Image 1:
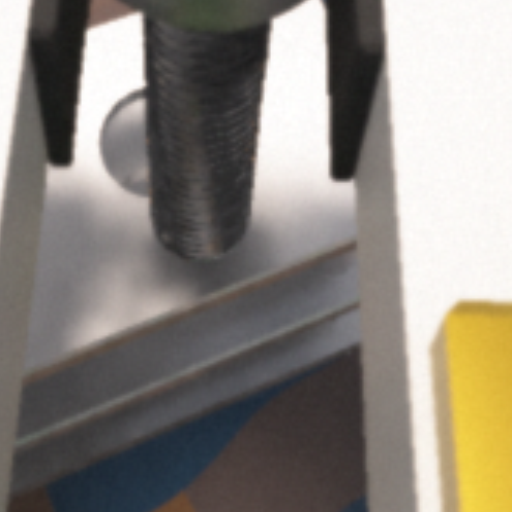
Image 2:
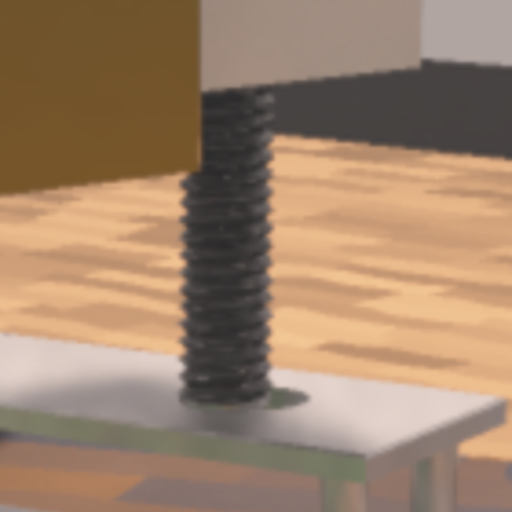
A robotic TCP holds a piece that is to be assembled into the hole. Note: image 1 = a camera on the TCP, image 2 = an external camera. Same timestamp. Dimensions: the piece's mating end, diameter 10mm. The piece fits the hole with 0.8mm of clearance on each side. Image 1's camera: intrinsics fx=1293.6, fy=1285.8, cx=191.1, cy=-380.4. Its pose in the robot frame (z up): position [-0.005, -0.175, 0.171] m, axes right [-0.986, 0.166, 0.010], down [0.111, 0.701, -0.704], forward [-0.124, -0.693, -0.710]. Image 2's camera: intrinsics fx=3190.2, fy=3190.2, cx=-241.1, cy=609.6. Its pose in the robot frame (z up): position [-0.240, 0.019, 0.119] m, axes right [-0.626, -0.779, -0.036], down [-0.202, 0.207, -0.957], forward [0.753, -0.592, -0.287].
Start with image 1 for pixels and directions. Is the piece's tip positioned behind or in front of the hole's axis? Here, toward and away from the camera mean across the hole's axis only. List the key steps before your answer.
Image 1: tip at [199, 210], hole at [155, 139]
Image 2: tip at [225, 402], hole at [255, 397]
Let g be the gap along the axis, d the offset away from image 1's camera, and s the offset to the right in image 1
s ≈ 4.4 mm
In image 1 it looks -6.5 mm out along the axis: 0.39 g + 0.92 d - 0.04 s = -6.5
In image 2 it looks -0.4 mm out along the axis: 0.97 g + 0.14 d - 0.18 s = -0.4
Solving: g = 1.5 mm, d = -7.5 mm
=> in front
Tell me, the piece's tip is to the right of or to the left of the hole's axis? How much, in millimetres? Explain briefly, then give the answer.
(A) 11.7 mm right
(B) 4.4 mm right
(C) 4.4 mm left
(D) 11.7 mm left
Tip at [199, 210], hole at [155, 139]
Gap along the axis ≈ 1.4 mm
Pushed straight in, it lands at [199, 216]
Its miss has a component of 44.6 px to the right
Scale that way ≈ 10.15 px/mm
Offset = 44.6 / 10.15 = 4.4 mm
=> B
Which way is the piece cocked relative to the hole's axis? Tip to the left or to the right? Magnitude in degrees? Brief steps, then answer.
Tip at [199, 210]
30 mm back along its center line: [205, 68]
If it were straight, that would be at [205, 68]
The difference has a component of 0.1 px to the left
At about 12.61 px/mm, that's 0.1 / 12.61 = 0.0 mm
Its upper end leans asin(0.0 / 30) = 0° that way
=> 0 deg
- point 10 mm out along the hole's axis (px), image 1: [154, 96]
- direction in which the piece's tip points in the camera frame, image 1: [-0.01, 0.70, 0.71]
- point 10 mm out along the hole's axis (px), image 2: [256, 305]
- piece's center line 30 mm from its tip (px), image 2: [226, 114]
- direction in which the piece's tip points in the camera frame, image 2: [0.04, 0.96, 0.29]
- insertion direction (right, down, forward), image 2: [0.04, 0.96, 0.29]
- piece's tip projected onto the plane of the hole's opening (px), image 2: [225, 415]
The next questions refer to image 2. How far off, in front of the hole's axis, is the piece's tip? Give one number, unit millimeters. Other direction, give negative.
+8.0
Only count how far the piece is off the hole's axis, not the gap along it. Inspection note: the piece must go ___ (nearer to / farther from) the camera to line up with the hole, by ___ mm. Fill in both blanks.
Farther from, 8.0 mm
